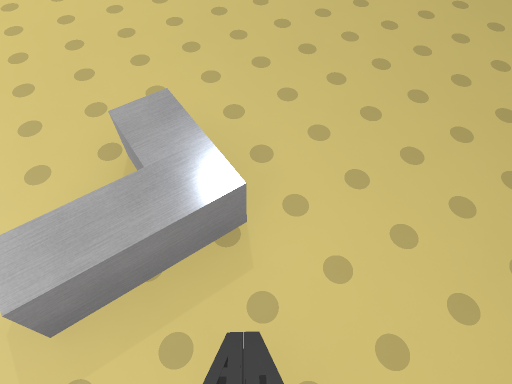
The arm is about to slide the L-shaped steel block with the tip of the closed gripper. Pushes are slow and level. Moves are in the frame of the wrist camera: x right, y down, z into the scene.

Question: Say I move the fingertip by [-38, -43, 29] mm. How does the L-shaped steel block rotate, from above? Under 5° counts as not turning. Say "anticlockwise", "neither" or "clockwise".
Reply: neither

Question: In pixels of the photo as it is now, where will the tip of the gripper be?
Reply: [150, 210]

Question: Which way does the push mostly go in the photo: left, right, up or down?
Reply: up

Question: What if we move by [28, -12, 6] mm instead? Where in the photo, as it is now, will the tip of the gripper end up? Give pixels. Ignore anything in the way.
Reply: [327, 308]
